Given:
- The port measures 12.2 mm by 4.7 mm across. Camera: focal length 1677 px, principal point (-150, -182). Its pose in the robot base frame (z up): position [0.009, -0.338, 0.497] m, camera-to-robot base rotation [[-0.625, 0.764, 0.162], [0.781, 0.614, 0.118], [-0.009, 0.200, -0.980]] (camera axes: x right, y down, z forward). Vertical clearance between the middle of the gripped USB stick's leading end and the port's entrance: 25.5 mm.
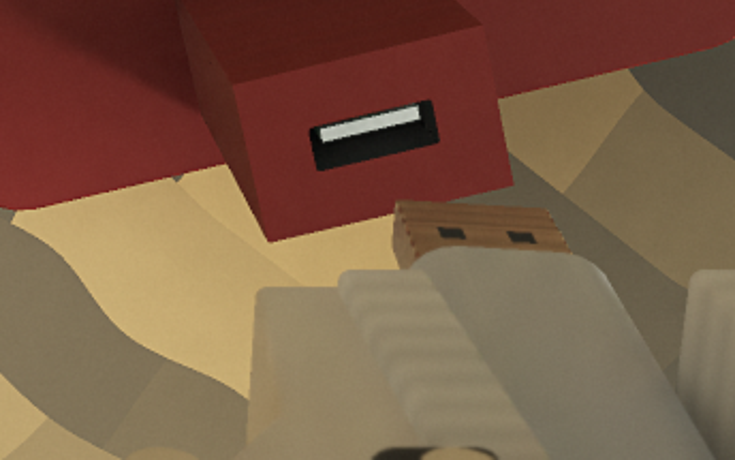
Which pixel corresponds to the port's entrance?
(374, 135)

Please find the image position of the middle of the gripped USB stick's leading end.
(468, 227)

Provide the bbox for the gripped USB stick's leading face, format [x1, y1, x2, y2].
[390, 198, 547, 257]

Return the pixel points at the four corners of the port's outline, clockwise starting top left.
(307, 128), (431, 98), (440, 143), (317, 172)

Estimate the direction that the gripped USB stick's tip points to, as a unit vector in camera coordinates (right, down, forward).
[0.14, -0.23, 0.96]

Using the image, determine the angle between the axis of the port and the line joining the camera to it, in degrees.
27 degrees

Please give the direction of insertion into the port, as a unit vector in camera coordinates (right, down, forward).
[0.01, -0.20, 0.98]

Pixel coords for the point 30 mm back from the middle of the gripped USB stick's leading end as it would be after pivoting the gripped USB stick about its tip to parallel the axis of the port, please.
(632, 432)

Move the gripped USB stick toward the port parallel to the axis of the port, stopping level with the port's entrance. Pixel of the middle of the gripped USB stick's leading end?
(375, 112)

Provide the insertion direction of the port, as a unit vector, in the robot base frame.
[0.00, 0.00, -1.00]

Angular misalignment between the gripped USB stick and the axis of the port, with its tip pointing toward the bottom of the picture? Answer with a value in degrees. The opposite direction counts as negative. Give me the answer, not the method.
-2

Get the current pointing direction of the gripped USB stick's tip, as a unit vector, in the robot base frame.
[-0.11, 0.08, -0.99]

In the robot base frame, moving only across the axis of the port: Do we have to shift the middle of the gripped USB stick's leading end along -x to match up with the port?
No

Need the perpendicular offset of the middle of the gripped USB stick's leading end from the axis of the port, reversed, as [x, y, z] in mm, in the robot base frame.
[1.9, 1.5, 0.0]

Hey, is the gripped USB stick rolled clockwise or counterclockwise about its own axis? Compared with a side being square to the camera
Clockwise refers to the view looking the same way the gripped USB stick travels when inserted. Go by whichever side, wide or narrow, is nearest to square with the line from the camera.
Clockwise

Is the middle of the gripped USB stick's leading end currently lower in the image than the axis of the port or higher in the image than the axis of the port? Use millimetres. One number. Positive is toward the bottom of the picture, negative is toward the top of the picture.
-2

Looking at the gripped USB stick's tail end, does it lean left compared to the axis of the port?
Yes

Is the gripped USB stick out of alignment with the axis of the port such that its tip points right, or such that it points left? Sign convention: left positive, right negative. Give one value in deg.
-7

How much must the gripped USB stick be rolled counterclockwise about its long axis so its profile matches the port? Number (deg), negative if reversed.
15
